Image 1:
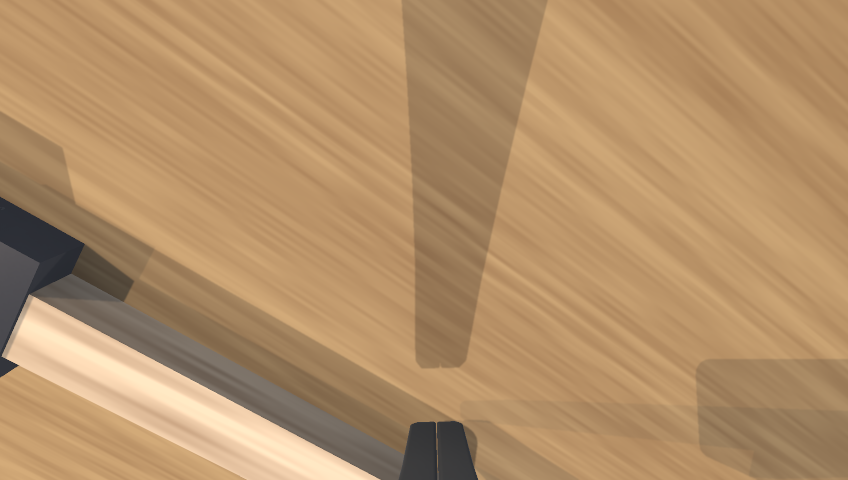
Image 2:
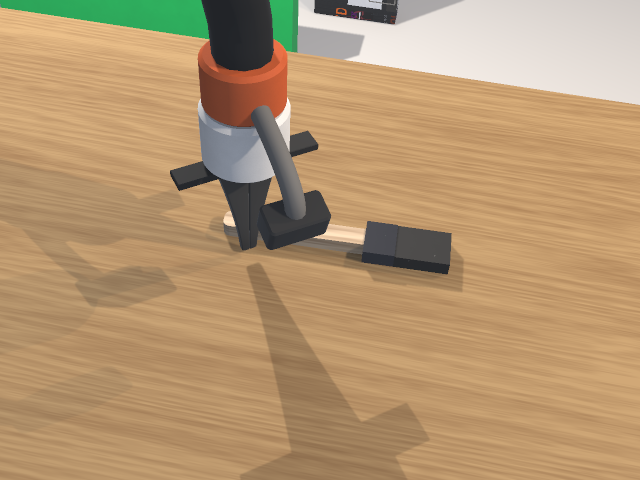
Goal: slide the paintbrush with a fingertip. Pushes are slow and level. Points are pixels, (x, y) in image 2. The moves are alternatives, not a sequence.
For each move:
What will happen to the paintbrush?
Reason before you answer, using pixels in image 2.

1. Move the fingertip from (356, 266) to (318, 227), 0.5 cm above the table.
Center of mass: (353, 240)
Looking along the push, its line passes 1.5 cm left of the center of mass.
Pushing on the left turns it clockwise.
Answer: It slides, and turns clockwise by about 15° (seen from above).

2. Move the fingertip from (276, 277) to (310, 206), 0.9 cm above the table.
Center of mass: (353, 240)
Looking along the push, its line passes 4.6 cm left of the center of mass.
Pushing on the left turns it clockwise.
Answer: It slides, and turns clockwise by about 25° (seen from above).

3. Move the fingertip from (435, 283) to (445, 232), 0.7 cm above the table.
Center of mass: (353, 240)
Looking along the push, its line passes 7.3 cm right of the center of mass.
Pushing on the right turns it counterclockwise.
Answer: It slides, and turns counterclockwise by about 20° (seen from above).

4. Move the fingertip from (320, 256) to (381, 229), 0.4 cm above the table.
Center of mass: (353, 240)
The line of the push goes through the center of mass.
That leaves almost no lever to turn it.
Answer: It slides along with almost no turn.

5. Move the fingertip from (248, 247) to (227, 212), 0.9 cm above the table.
Center of mass: (353, 240)
Looking along the push, its line passes 8.3 cm left of the center of mass.
Pushing on the left turns it clockwise.
Answer: It slides, and turns clockwise by about 10° (seen from above).
